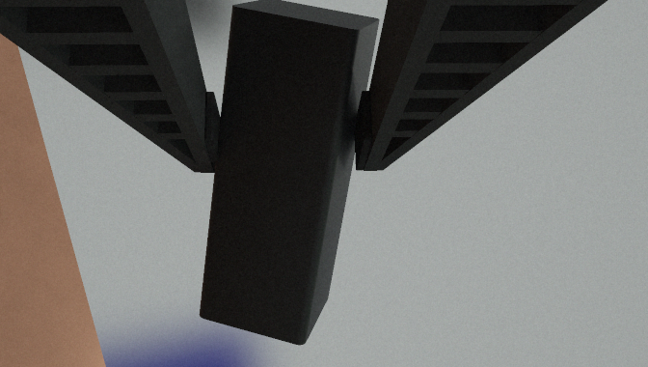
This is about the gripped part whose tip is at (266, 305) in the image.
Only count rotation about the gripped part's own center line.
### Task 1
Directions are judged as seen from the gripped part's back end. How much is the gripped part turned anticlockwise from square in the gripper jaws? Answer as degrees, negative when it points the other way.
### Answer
-17
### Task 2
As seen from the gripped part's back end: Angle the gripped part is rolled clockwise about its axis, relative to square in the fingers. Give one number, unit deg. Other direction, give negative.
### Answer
+17
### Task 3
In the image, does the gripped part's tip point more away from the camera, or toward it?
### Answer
away
